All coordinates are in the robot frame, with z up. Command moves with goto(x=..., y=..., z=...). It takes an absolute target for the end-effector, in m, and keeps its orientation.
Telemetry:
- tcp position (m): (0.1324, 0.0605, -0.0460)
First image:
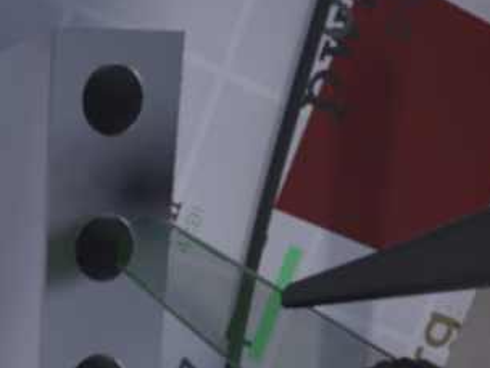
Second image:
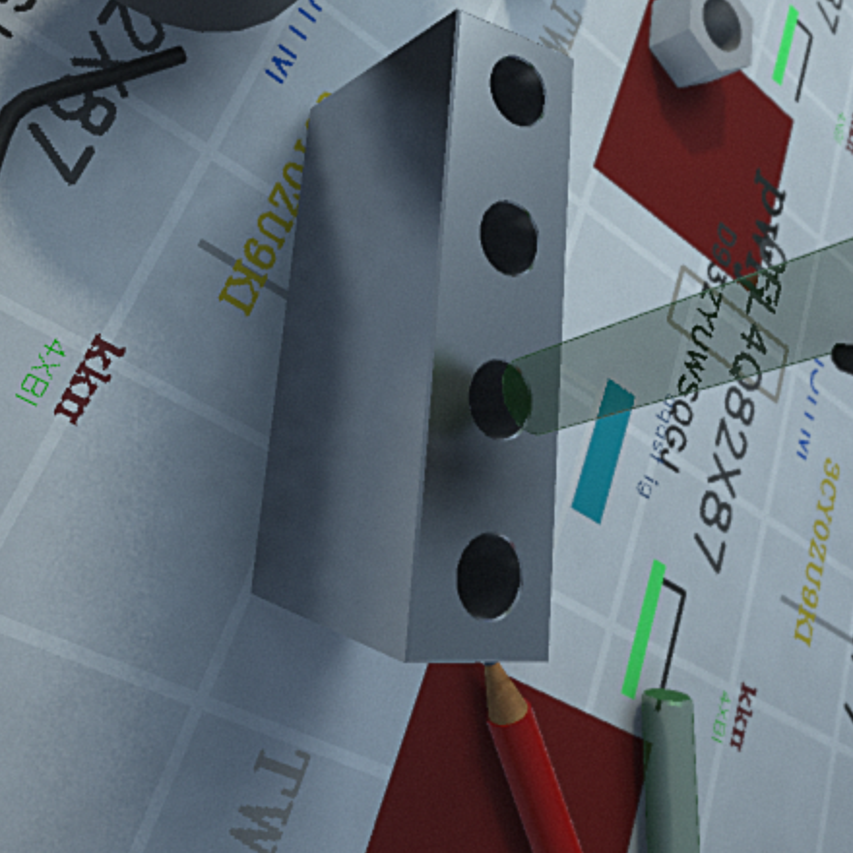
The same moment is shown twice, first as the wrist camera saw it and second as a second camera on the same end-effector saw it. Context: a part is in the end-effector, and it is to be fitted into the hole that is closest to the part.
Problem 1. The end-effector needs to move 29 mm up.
goto(x=0.1324, y=0.0605, z=-0.0170)
